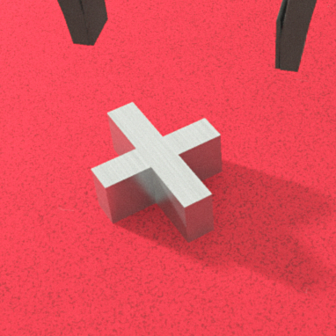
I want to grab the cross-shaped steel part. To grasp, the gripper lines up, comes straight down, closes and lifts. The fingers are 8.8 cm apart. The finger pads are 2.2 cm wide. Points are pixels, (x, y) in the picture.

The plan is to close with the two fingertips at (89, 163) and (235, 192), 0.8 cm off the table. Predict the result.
It's held firmly, and lifts cleanly.
